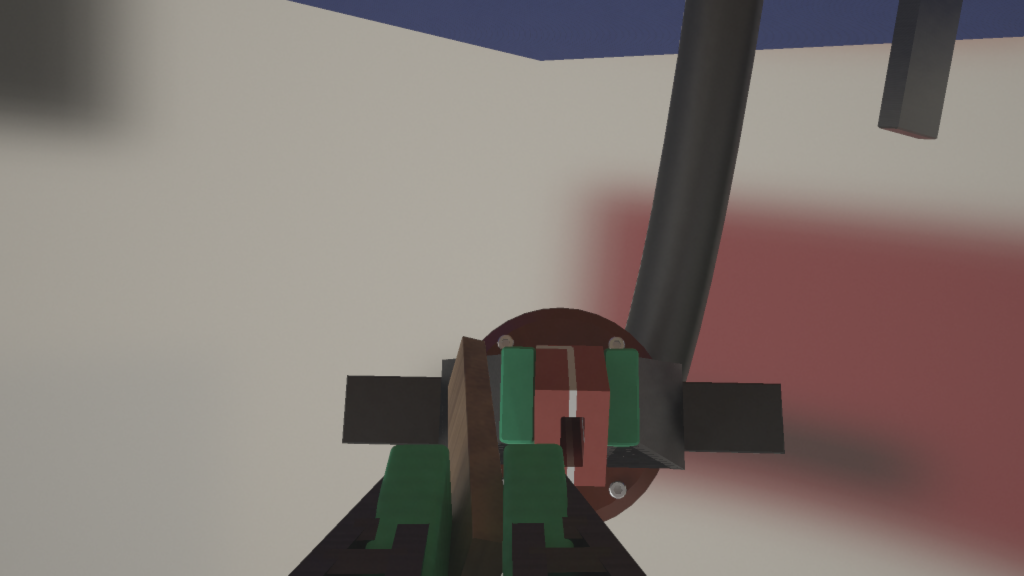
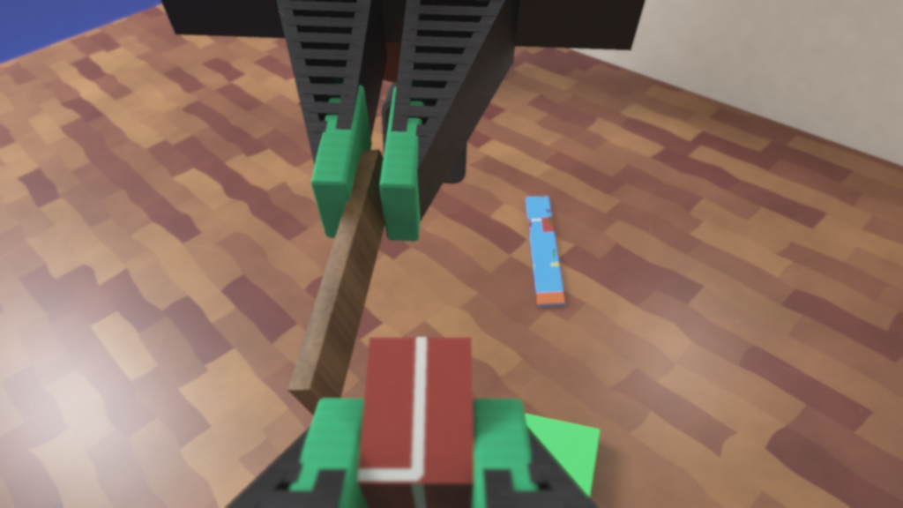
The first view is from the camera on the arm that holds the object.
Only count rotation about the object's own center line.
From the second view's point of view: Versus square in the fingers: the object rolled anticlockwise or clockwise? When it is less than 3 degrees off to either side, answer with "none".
Anticlockwise
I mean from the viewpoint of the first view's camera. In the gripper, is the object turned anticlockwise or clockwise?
Clockwise
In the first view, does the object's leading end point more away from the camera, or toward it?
Away
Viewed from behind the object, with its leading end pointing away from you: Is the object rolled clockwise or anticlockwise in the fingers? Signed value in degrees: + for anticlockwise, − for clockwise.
-16
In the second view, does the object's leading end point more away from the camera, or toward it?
Toward
